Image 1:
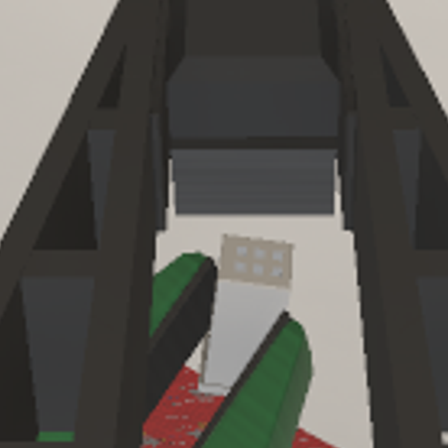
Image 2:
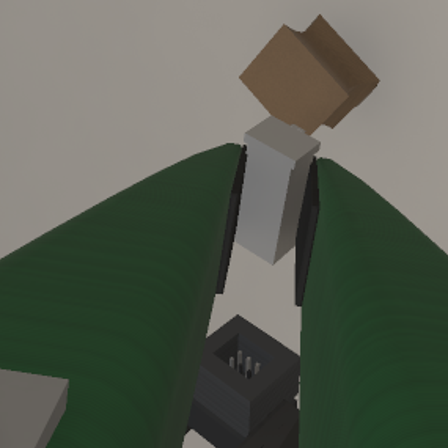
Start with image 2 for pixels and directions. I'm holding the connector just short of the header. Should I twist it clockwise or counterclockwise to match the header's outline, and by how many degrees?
Clockwise, 5 degrees.
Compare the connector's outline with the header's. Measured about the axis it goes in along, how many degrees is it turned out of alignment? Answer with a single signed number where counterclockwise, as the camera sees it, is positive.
+5 degrees
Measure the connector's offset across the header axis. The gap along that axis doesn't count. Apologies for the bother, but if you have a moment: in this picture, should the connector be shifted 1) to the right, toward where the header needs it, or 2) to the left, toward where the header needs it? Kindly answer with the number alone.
2
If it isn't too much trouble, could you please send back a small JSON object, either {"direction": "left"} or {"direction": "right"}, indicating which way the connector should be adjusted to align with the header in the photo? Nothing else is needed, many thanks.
{"direction": "left"}
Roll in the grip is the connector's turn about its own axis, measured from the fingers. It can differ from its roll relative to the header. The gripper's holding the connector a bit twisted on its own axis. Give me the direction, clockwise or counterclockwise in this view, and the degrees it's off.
Clockwise, 32°
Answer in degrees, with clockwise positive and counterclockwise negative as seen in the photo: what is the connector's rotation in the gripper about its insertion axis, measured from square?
+32°
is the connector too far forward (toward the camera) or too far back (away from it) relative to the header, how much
too far back, 4 mm
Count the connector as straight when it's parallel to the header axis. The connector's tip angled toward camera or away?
away
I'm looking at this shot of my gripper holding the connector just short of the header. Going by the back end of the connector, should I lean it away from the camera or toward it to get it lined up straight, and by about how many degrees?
Away from the camera, 4°
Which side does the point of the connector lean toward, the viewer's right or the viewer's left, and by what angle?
The viewer's left, 5°
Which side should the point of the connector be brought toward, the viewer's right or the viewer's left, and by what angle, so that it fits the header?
The viewer's right, 5°
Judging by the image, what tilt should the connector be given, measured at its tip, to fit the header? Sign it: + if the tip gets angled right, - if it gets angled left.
5°
